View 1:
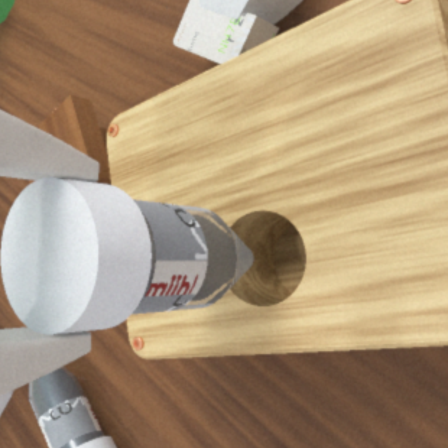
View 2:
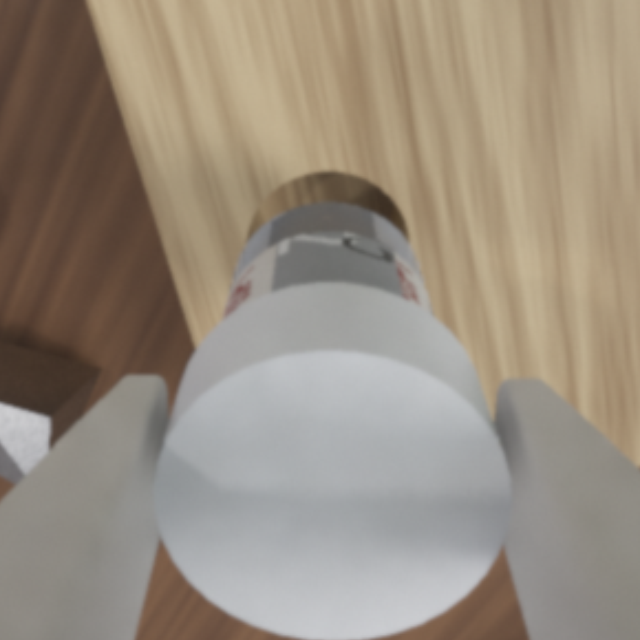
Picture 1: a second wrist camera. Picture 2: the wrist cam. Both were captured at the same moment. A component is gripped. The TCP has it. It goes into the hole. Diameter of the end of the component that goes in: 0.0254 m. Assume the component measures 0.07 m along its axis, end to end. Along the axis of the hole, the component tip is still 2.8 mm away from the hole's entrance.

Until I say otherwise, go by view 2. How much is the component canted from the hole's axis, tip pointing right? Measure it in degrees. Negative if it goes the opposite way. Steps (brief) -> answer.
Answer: Tip at (325, 236)
50 mm back along its center line: (327, 394)
If it were straight, that would be at (327, 394)
The difference has a component of 0.0 px left
At about 9.47 px/mm, that's 0.0 / 9.47 = 0.0 mm
Its rear end leans asin(0.0 / 50) = 0° that way
Answer: 0
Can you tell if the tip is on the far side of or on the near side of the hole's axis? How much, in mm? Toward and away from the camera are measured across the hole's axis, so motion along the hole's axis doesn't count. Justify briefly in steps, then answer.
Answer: View 2: tip at (325, 236), hole at (327, 251)
View 1: tip at (243, 258), hole at (260, 258)
Let g be the gap along the axis, d the offset away from view 2's camera, and s the offset to the right in view 2
s ≈ -0.2 mm
In view 2 it looks -2.3 mm out along the axis: 0.35 g + 0.94 d = -2.3
In view 1 it looks 4.5 mm out along the axis: 0.51 g - 0.86 d - 0.01 s = 4.5
Solving: g = 2.9 mm, d = -3.5 mm
Answer: Near side, 3.5 mm
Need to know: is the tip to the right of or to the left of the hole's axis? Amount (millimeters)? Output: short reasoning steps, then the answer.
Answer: Tip at (325, 236), hole at (327, 251)
Gap along the axis ≈ 2.8 mm
Pushed straight in, it lands at (325, 231)
Its miss has a component of 1.3 px left
Scale that way ≈ 6.25 px/mm
Offset = 1.3 / 6.25 = 0.2 mm
Answer: Left, 0.2 mm
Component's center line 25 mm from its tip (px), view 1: (187, 257)
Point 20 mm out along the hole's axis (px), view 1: (218, 257)
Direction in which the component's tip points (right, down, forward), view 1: [0.74, 0.02, 0.67]
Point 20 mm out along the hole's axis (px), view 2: (328, 301)
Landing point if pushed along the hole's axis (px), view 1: (248, 258)
